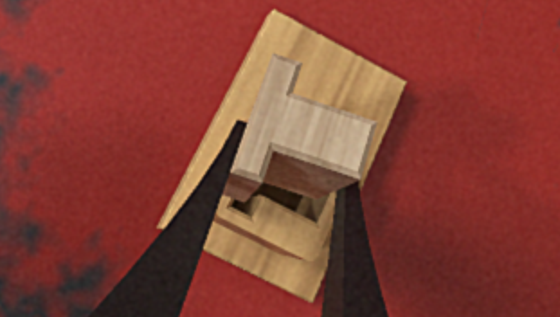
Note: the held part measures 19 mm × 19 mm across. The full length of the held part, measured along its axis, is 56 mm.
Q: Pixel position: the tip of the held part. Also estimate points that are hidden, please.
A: (280, 164)
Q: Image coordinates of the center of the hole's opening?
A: (289, 184)
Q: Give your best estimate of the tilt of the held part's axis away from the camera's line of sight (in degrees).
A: 7 degrees
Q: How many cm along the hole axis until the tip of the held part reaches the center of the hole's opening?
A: Hard to tell from nearly end-on: roughly 0.00 to 2.10 cm. A look from the side would help.
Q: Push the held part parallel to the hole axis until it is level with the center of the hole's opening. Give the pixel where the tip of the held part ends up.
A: (270, 166)
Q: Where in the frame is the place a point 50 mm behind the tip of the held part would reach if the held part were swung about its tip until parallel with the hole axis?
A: (353, 152)
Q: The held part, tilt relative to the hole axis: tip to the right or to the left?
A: right
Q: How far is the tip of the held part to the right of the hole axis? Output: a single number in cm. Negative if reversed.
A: -0.46
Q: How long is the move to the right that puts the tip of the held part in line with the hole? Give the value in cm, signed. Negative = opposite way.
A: 0.46
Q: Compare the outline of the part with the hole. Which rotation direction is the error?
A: Counterclockwise
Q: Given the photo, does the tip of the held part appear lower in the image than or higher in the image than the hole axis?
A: higher
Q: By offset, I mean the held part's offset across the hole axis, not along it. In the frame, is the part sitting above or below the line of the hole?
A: Above
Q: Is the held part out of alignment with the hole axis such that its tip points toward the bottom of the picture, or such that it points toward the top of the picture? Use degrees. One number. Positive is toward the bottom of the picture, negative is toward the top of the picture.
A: 3
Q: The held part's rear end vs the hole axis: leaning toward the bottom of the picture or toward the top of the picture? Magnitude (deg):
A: up, 3 degrees
